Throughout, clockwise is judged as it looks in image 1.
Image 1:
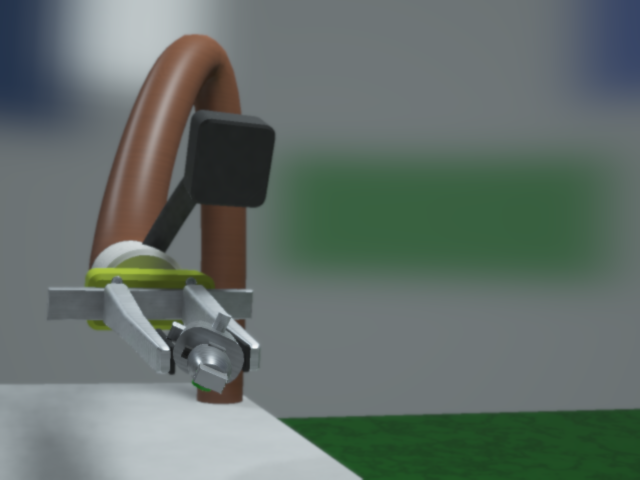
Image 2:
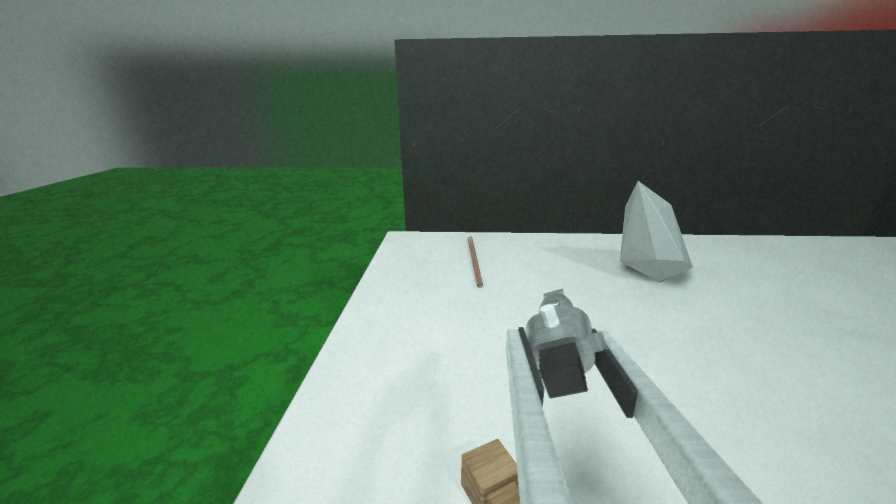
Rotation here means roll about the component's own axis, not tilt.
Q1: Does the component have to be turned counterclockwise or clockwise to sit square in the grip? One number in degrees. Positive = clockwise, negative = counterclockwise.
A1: -23
